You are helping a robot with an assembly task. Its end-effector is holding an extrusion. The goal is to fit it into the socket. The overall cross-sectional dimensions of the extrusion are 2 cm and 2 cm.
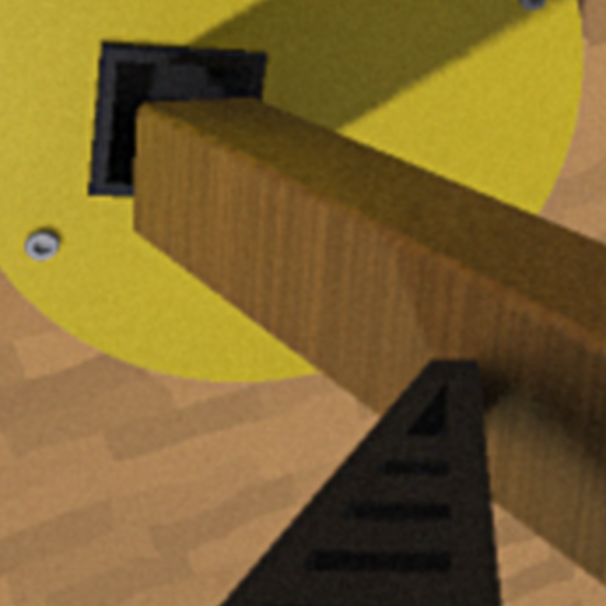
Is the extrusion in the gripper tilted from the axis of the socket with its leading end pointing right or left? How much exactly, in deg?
Left, 20 deg
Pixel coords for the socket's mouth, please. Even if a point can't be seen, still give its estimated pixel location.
[178, 126]
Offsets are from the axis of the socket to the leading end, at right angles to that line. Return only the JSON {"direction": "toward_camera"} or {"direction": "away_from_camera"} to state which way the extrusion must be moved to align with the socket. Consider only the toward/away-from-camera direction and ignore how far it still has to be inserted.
{"direction": "toward_camera"}
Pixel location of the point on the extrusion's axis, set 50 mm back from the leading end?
[389, 272]
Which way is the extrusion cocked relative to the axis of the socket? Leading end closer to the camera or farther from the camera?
Farther
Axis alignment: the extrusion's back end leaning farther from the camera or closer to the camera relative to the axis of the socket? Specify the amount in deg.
Closer, 4 deg
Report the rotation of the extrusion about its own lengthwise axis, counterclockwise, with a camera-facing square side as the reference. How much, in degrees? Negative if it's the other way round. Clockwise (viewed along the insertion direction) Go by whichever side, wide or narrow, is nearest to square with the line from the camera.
31
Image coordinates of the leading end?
[198, 164]
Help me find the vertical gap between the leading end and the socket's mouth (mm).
8.6 mm
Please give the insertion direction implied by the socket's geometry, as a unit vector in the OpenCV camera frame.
[-0.31, -0.37, 0.88]
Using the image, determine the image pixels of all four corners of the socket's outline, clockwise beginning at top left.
[116, 61], [251, 68], [236, 186], [105, 184]
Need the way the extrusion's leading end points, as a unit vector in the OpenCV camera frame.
[-0.59, -0.19, 0.78]
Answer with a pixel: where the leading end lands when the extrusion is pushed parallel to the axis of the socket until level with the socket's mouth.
[190, 141]
